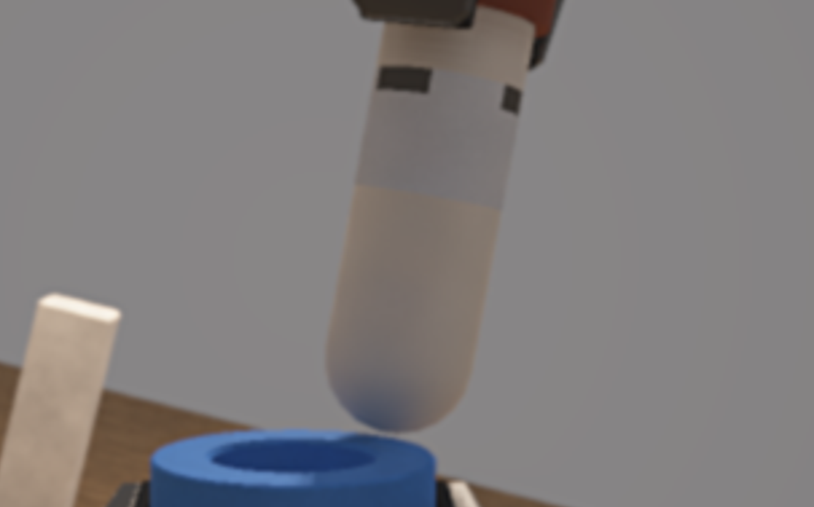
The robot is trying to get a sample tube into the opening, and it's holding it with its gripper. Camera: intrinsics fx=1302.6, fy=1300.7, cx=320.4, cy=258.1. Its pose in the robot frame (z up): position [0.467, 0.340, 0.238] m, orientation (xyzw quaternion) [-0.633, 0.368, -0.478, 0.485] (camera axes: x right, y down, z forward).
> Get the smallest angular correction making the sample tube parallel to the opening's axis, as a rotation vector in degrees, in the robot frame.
[-9, -4, 1]
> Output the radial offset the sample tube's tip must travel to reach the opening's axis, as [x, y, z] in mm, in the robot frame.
[-17.3, 7.6, -2.7]
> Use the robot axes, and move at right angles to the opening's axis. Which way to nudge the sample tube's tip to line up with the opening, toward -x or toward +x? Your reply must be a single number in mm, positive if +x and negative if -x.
-17.3
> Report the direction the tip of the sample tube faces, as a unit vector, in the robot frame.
[-0.03, -0.08, -1.00]
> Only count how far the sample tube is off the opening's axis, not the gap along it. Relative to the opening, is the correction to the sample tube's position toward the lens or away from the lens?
Toward the lens
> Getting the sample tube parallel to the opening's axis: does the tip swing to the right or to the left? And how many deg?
Right, 10°
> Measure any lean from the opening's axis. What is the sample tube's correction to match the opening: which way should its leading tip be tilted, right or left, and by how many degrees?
Right, 10 degrees
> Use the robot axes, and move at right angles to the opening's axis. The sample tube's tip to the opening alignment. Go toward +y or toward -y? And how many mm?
+y, 7.6 mm
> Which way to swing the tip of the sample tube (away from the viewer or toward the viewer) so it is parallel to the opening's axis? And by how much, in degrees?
Away, 2°
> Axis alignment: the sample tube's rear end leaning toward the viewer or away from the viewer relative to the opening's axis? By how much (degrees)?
Away, 2°
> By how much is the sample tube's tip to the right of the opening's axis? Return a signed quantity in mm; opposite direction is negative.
12.2
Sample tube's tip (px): [385, 430]
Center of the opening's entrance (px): [293, 454]
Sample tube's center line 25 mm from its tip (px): [417, 252]
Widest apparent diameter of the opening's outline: 165 px
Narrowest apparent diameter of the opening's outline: 33 px
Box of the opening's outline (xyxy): [210, 439, 375, 471]
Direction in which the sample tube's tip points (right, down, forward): [-0.18, 0.98, 0.02]
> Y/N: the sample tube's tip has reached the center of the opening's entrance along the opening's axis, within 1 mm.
Yes
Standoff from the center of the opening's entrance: 0.5 mm
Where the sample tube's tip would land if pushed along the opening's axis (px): [385, 433]
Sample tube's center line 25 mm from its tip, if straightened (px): [385, 250]
